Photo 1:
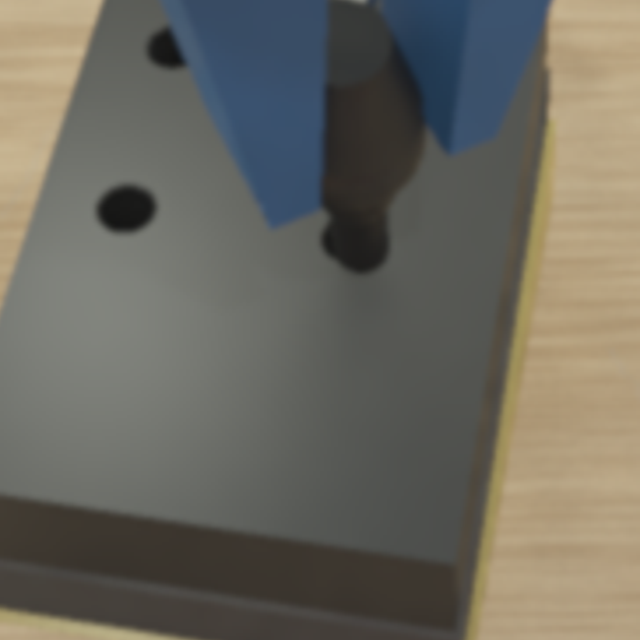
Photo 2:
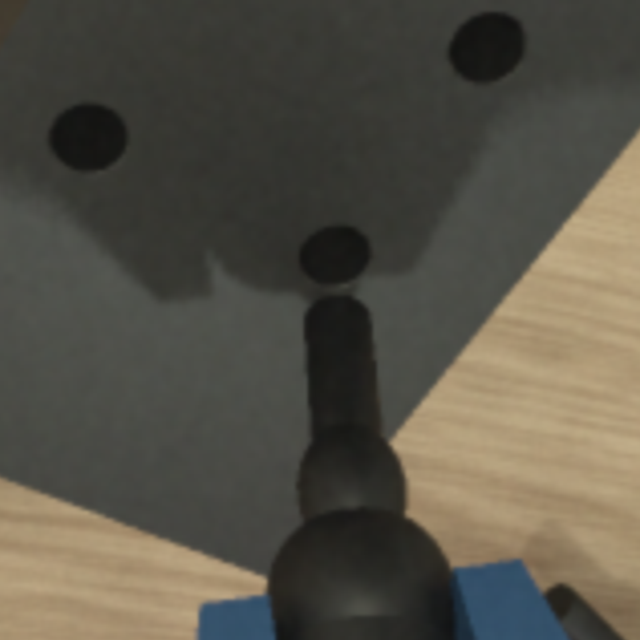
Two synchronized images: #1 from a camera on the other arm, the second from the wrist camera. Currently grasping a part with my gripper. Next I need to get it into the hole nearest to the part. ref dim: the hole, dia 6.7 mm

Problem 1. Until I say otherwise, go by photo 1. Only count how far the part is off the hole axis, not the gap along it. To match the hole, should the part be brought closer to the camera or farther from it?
Farther
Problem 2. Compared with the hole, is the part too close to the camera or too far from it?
Too close
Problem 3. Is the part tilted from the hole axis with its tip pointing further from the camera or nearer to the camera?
further
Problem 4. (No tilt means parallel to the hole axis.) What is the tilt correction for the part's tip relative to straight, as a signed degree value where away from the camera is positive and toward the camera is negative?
-13°
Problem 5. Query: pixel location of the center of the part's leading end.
[361, 248]
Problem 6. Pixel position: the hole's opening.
[351, 238]
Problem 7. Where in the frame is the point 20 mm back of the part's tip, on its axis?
[354, 174]
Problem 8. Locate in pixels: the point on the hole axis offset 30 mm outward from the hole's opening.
[341, 67]
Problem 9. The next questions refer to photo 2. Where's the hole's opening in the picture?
[335, 257]
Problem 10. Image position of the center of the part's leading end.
[336, 316]
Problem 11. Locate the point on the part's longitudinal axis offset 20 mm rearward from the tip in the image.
[352, 495]
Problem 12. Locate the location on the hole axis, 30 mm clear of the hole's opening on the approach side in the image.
[399, 471]
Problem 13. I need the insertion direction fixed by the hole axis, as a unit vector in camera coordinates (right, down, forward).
[-0.11, -0.51, 0.86]
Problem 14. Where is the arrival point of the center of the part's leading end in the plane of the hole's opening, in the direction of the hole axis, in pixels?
[330, 294]
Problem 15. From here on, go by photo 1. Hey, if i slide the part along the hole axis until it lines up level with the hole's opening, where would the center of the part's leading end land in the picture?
[362, 267]
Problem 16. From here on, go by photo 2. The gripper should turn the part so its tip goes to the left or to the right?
So the tip goes to the left.
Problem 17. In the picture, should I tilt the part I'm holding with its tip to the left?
Yes
